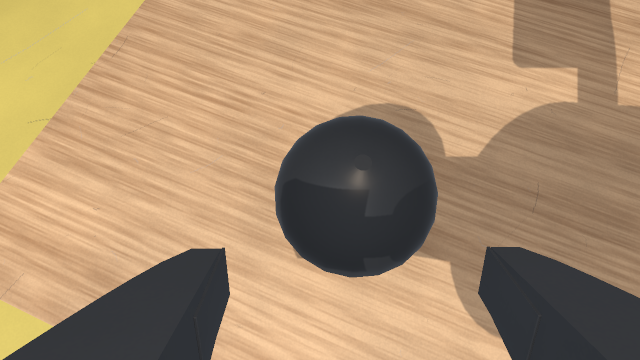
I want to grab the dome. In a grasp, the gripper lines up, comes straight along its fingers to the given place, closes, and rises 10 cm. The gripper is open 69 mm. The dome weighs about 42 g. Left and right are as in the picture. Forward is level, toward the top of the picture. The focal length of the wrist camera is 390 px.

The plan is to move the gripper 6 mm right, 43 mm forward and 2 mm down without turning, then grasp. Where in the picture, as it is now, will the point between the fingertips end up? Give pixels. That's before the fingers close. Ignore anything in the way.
(367, 135)

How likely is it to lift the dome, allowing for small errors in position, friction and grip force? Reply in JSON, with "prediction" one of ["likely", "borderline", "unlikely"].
{"prediction": "unlikely"}

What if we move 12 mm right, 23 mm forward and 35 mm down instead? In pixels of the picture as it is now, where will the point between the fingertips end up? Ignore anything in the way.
(376, 225)

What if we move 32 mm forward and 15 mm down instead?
(347, 181)
